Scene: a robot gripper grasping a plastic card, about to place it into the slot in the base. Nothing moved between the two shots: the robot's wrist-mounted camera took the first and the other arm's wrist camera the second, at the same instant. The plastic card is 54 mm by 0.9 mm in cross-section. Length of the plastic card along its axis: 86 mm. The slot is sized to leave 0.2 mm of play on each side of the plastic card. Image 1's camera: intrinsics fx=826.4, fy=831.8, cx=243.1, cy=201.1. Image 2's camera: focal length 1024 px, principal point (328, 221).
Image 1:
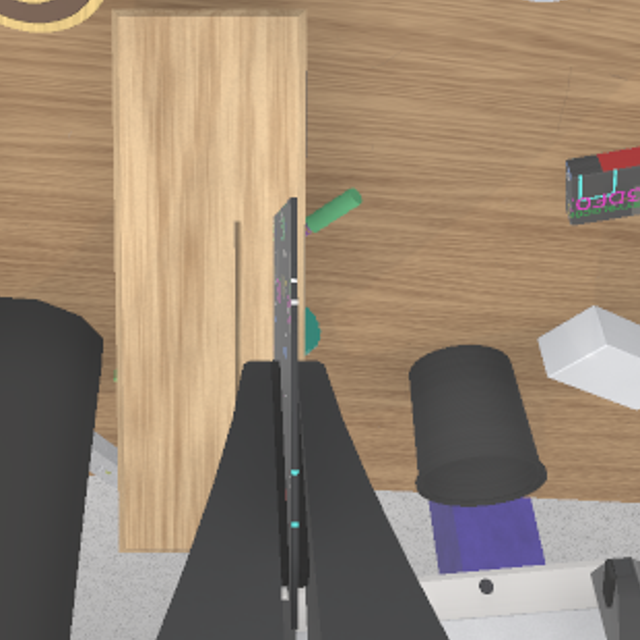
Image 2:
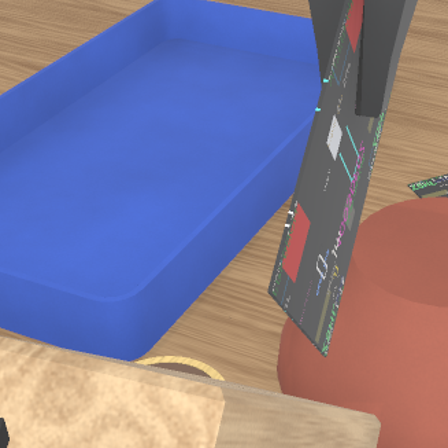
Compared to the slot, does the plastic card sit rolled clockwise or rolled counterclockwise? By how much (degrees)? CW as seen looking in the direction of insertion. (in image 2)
0 degrees
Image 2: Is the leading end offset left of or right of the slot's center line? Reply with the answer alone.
Right
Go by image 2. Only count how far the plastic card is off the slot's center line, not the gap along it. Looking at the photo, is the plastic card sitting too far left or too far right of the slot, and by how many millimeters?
Too far right, 9 mm
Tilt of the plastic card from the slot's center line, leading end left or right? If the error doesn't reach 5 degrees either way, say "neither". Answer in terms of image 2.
neither
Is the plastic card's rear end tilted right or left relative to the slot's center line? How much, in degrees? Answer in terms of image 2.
Right, 2 degrees
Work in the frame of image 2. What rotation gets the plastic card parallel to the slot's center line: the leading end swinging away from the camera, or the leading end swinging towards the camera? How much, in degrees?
Away, 8 degrees
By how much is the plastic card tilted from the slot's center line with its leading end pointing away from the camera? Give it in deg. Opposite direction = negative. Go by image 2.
-8
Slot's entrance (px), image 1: (237, 331)
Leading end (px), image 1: (275, 334)
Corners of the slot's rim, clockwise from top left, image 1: (234, 225), (240, 225), (240, 434), (235, 434)
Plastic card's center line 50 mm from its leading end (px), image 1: (283, 368)
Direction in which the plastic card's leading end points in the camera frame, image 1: [0.01, 0.05, 1.00]
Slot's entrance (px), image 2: (241, 387)
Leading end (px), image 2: (300, 328)
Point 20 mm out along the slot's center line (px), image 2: (263, 294)
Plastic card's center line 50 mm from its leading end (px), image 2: (354, 116)
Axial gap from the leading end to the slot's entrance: 15 mm
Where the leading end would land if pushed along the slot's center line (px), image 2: (284, 397)
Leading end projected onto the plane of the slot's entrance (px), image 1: (273, 320)
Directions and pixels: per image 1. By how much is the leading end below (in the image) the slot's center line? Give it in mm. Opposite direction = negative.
-3
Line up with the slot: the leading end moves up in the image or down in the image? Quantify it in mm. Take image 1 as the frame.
Down, 3 mm
